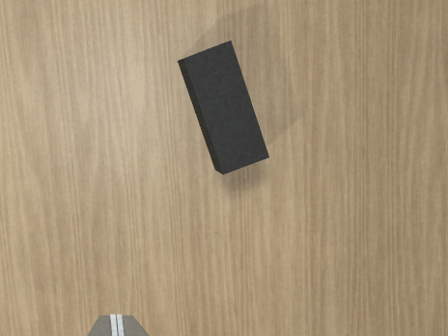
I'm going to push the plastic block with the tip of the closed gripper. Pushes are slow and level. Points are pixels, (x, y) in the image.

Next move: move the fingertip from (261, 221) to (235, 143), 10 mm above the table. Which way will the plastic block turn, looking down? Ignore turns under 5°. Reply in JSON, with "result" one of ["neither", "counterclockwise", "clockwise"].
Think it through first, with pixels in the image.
In the image, it goes mostly up.
The center of mass is at (222, 108).
The push's line passes through the center of mass.
Pushing up, through the center of mass, slides it with almost no turn.
Answer: {"result": "neither"}
